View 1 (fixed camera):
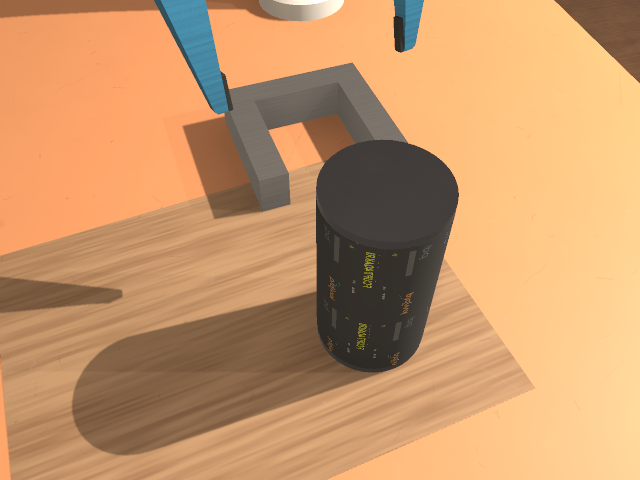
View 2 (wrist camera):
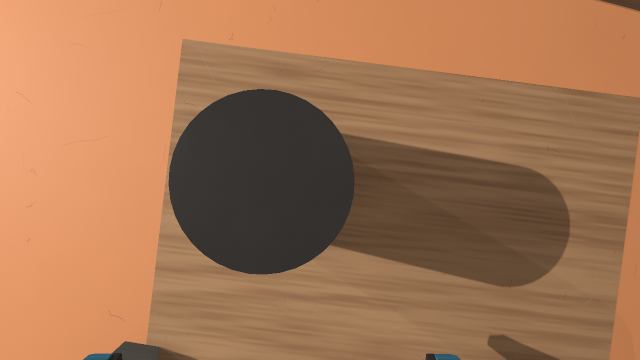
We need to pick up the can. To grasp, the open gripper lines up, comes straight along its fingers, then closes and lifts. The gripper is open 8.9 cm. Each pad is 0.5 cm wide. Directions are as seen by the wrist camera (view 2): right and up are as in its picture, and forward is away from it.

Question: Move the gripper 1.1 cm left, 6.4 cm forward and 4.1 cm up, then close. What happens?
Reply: It's held firmly, and lifts cleanly.

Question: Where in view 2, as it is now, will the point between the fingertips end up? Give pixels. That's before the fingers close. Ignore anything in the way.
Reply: (262, 207)
